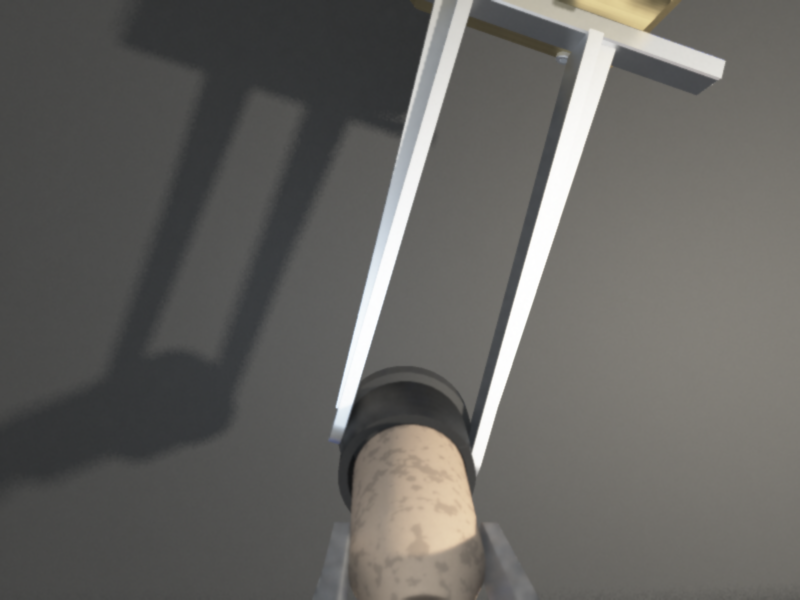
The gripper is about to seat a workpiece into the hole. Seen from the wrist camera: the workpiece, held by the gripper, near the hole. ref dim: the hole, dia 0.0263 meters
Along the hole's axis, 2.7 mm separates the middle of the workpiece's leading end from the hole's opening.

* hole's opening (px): [407, 478]
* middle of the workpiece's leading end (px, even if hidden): [409, 473]
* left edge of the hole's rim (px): [347, 481]
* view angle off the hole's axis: 30.6 degrees
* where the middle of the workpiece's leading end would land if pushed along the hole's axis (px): [408, 467]
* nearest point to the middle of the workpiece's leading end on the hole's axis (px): [407, 484]
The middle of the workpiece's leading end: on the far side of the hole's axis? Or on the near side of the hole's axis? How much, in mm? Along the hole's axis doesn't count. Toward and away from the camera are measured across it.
near side, 2.6 mm
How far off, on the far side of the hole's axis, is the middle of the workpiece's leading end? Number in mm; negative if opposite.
-2.6
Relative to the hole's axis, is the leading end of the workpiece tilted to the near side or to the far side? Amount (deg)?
near side, 0.9 degrees
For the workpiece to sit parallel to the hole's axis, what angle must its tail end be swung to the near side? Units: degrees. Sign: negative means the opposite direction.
0.9
